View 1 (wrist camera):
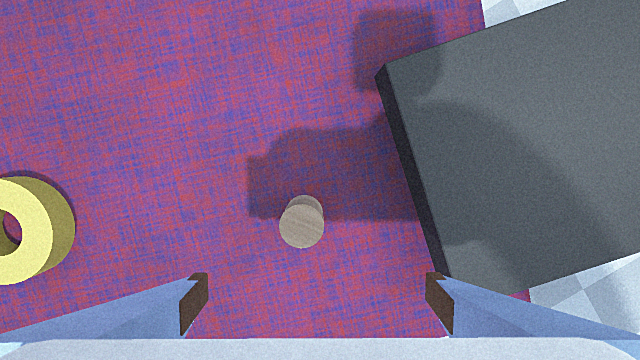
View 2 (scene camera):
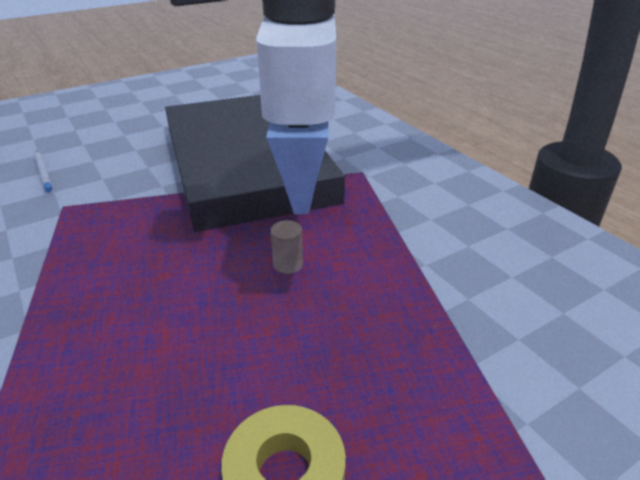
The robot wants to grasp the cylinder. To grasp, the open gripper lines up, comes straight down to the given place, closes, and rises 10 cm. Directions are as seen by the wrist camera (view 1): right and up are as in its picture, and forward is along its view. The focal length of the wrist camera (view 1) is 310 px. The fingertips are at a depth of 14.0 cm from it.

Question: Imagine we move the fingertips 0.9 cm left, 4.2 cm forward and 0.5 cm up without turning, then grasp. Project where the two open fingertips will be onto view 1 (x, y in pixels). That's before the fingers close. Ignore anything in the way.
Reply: (219, 253) and (385, 252)

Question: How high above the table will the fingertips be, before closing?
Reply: 4.3 cm

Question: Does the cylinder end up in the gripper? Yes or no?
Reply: No

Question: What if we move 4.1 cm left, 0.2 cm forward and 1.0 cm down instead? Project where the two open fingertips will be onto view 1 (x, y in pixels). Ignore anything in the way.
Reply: (119, 306) and (333, 306)
